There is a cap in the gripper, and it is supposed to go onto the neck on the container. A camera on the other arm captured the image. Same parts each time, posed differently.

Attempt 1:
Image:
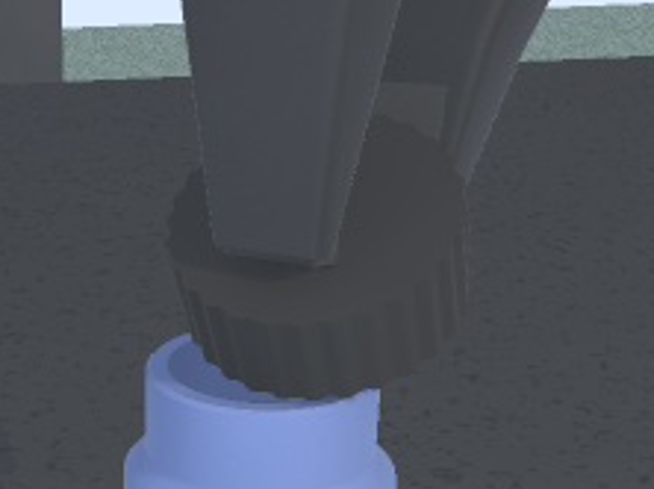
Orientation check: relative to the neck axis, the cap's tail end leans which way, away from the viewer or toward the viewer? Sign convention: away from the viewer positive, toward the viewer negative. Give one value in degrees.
-28
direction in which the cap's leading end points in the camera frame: [0.26, 0.59, 0.76]

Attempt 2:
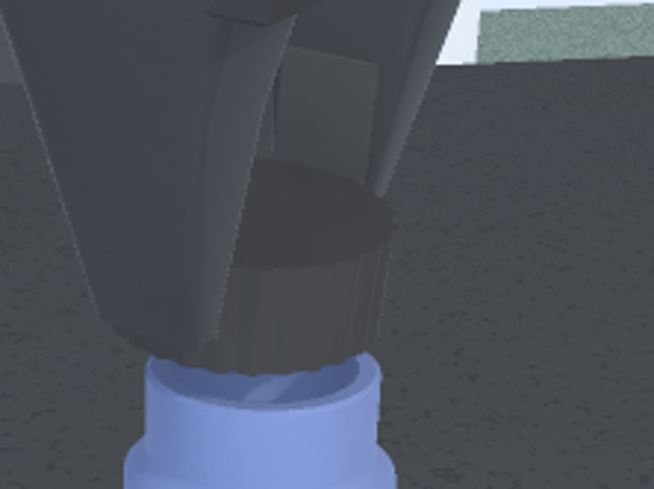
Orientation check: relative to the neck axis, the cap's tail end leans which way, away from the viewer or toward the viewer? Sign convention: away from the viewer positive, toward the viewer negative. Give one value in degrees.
-5
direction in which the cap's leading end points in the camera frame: [-0.02, 0.85, 0.52]

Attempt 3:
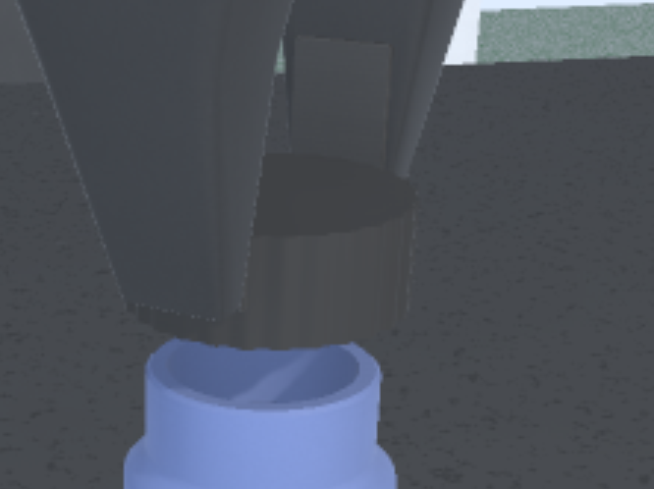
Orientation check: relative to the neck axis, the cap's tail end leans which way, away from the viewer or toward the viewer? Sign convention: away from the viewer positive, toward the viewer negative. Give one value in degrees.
0
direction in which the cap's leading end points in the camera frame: [0.03, 0.90, 0.44]

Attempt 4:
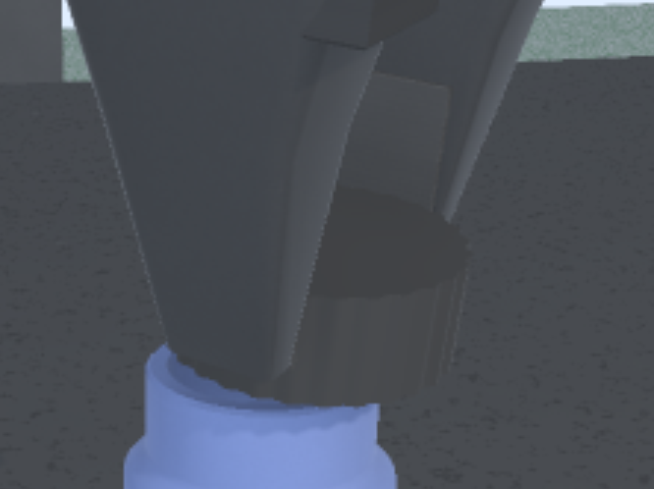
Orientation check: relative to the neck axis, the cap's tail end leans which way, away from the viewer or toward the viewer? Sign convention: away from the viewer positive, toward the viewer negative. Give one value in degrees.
-4
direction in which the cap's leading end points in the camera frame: [-0.02, 0.86, 0.51]

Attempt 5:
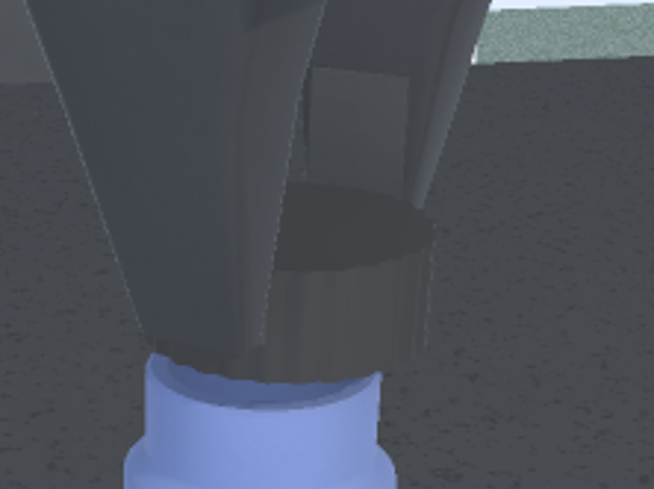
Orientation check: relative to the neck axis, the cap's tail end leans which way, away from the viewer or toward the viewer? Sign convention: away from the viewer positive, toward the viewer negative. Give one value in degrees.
0
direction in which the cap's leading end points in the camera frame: [0.03, 0.90, 0.44]

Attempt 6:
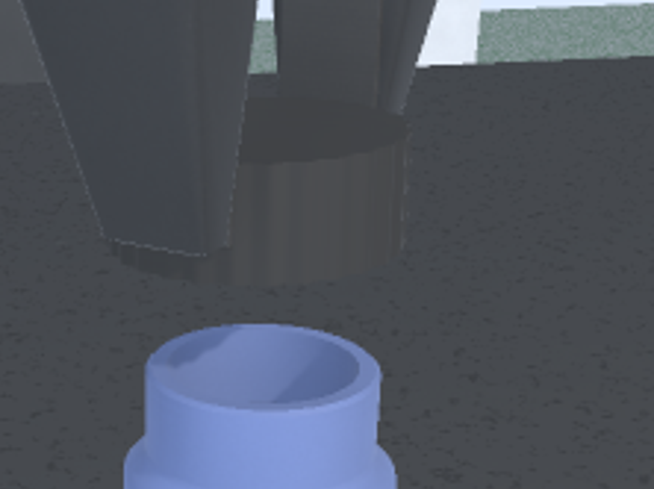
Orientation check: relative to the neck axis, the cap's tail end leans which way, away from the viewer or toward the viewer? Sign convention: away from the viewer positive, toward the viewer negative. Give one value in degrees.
+2
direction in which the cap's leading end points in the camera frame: [0.04, 0.91, 0.41]

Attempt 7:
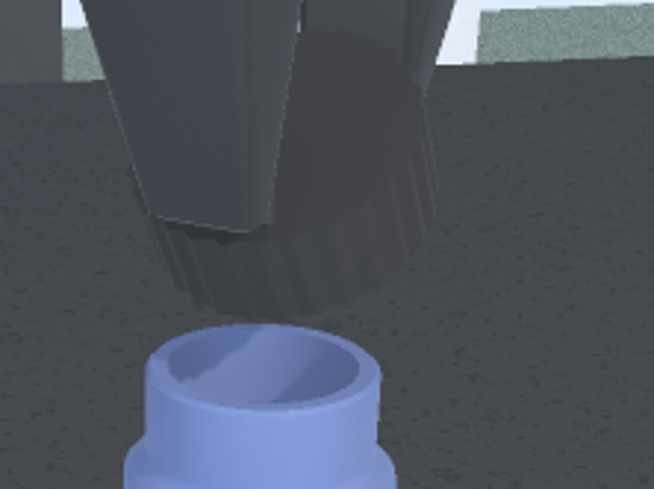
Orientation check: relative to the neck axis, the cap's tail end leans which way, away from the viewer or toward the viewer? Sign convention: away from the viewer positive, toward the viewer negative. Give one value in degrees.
-29
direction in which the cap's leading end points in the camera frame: [0.32, 0.57, 0.76]

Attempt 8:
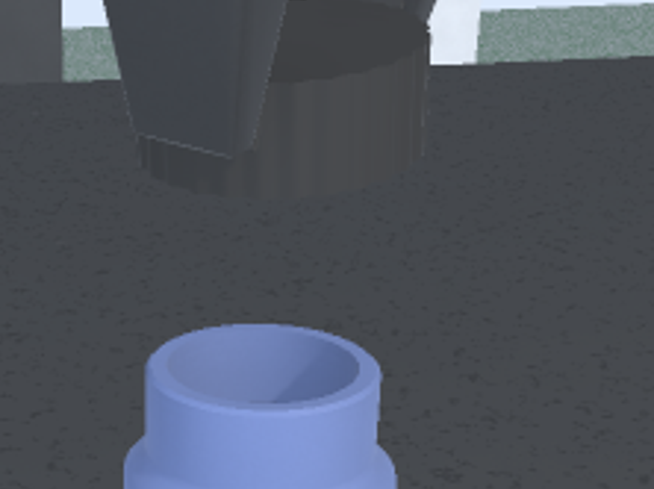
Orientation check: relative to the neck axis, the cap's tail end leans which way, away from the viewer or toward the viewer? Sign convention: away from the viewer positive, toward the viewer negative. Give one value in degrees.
-5
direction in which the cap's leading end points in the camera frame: [0.09, 0.85, 0.51]
